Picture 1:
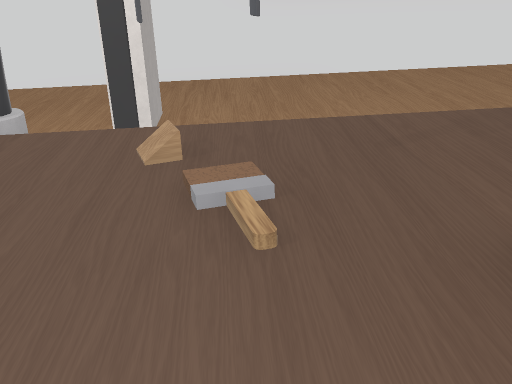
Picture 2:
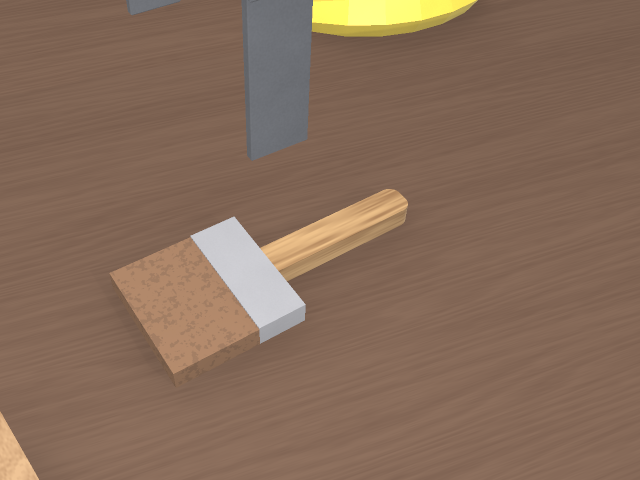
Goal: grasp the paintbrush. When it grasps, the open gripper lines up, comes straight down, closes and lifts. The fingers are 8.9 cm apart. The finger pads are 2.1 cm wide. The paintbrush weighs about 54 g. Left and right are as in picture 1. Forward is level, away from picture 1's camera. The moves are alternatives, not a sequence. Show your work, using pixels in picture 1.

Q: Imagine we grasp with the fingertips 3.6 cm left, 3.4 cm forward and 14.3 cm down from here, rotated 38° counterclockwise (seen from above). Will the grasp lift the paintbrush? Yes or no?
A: Open fingertips: (141, 190) and (208, 162)
Their height above the table: 0.6 cm
Way in: clear.
The fingers overlap it by 0.6 cm from their tips.
They meet a corner or a slope.
That's too steep for friction to hold.
Answer: No

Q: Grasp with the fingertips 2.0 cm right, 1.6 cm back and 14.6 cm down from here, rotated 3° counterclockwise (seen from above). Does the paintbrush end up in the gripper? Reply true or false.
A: Open fingertips: (183, 204) and (281, 188)
Their height above the table: 0.3 cm
Way in: clear.
The fingers overlap it by 1.0 cm from their tips.
Width at the pads: 6.8 cm
Once gripped, the pads press on it head-on.
Weight: about 54 g
Center of mass: (233, 192), 0.4 cm horizontally from the middle of where it's gripped
The pads can hold that.
Answer: true

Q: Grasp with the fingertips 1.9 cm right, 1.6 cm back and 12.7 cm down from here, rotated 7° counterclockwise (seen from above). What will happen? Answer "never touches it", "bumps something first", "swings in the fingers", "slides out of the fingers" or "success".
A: Open fingertips: (180, 184) and (278, 167)
Their height above the table: 2.2 cm
Way in: clear.
Between the pads: nothing. They close 0.9 cm short of it.
Answer: never touches it

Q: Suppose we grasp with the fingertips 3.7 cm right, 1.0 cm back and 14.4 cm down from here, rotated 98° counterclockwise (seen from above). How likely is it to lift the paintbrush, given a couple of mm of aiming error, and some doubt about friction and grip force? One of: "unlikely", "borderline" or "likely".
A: Open fingertips: (235, 175) and (274, 208)
Their height above the table: 0.5 cm
Way in: a finger hits the paintbrush at (225, 169).
Answer: unlikely
